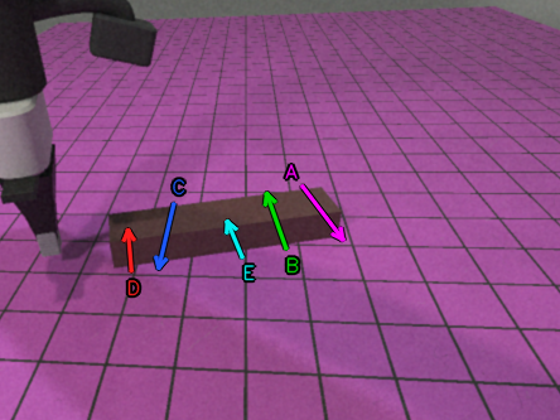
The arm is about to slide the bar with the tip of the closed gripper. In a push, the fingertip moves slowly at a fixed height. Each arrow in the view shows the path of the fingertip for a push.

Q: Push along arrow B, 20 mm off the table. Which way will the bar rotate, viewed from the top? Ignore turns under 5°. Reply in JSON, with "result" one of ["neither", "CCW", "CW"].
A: {"result": "CCW"}
